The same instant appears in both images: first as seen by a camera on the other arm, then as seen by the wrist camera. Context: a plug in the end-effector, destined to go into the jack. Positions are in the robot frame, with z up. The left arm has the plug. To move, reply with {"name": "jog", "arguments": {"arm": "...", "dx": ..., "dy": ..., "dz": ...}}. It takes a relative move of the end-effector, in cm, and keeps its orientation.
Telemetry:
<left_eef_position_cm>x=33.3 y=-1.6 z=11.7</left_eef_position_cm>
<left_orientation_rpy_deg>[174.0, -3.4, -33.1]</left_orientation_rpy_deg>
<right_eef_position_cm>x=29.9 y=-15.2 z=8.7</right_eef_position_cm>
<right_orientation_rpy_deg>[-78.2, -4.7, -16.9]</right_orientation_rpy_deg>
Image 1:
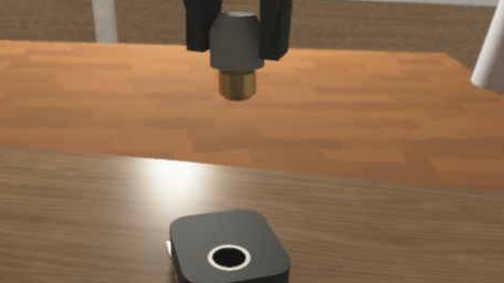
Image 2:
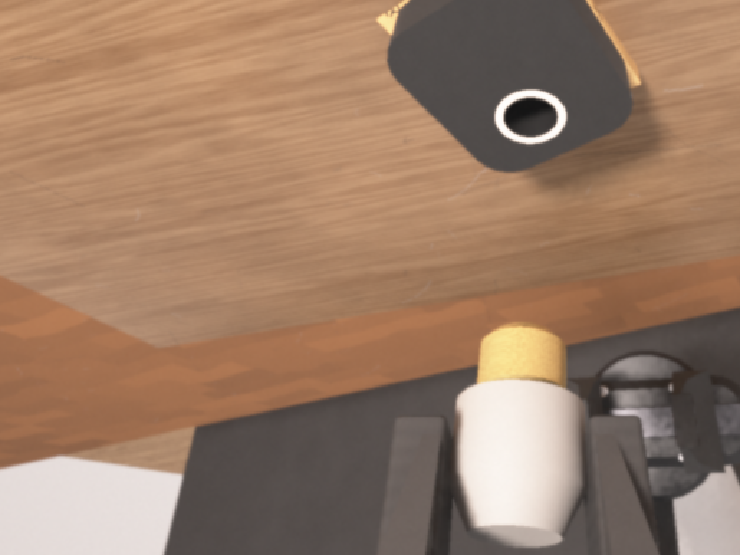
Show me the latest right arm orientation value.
[-78.2, -4.7, -16.9]

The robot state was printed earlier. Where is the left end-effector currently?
x=33.3 y=-1.6 z=11.7
